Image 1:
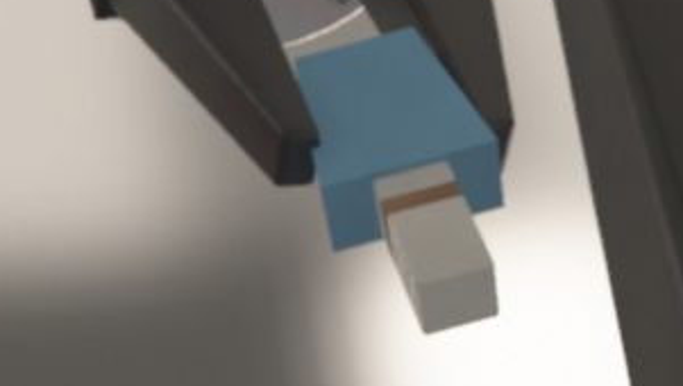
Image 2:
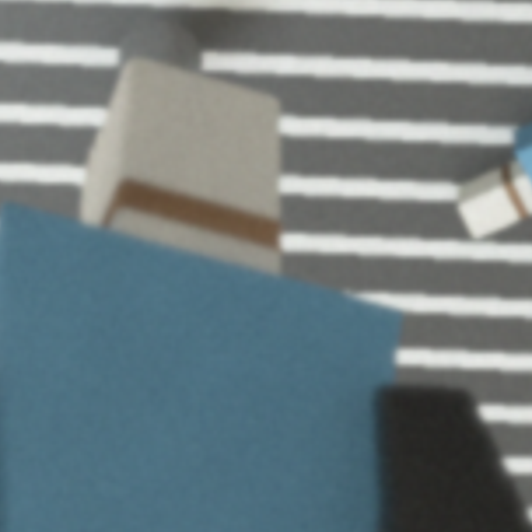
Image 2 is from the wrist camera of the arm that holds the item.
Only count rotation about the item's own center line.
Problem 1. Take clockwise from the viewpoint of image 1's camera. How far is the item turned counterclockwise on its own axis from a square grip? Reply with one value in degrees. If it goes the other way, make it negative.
+17
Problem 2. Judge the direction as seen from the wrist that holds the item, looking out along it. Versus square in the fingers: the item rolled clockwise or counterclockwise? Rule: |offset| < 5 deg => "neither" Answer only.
Clockwise
